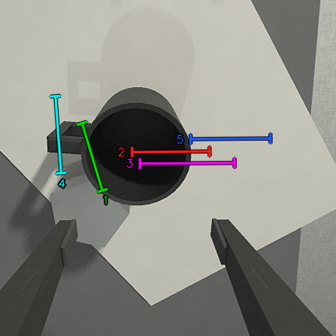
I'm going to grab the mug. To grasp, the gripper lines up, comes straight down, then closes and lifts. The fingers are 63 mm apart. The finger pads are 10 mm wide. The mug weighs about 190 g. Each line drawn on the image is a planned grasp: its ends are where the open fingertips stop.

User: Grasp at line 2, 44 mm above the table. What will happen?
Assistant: It's held firmly, and lifts cleanly.
